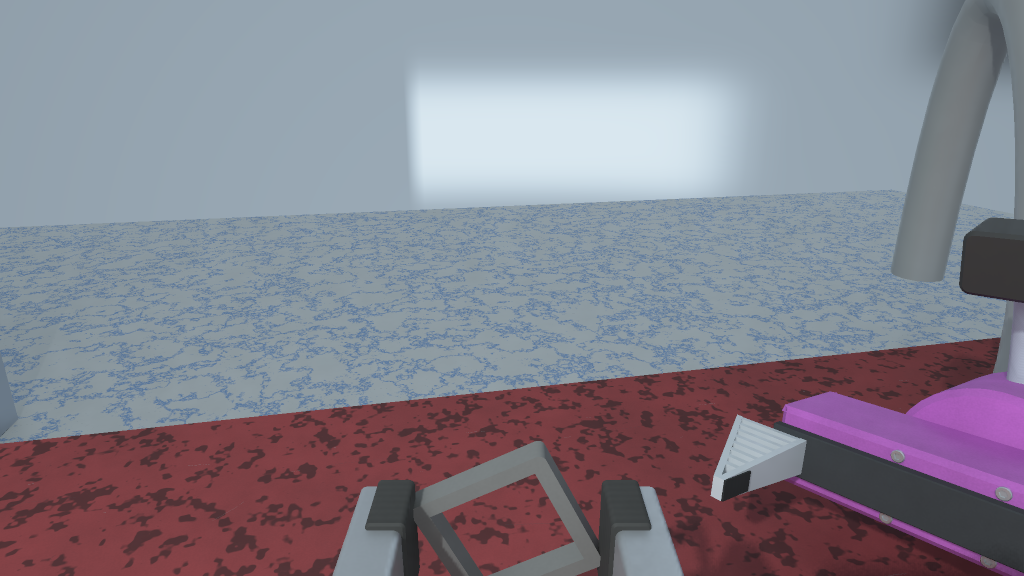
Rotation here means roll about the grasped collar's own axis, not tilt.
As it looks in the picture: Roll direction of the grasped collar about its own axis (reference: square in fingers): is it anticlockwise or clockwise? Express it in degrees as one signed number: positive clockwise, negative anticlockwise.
-26

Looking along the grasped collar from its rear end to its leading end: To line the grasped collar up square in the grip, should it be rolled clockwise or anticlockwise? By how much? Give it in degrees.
Clockwise, 26°

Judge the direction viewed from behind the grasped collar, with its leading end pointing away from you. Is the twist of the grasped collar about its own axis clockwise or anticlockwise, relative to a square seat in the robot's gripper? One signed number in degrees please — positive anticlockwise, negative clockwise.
+26

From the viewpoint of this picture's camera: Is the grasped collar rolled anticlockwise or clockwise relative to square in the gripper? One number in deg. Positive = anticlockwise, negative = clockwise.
+26
